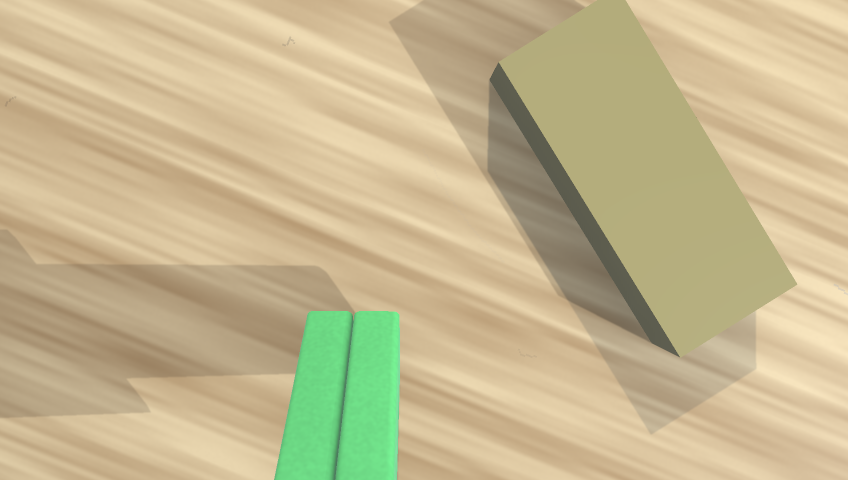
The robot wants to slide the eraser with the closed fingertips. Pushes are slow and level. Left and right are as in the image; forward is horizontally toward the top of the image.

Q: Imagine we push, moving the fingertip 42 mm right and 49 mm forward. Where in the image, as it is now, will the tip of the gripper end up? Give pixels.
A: [598, 58]

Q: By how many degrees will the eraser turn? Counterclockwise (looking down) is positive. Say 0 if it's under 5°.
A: -39
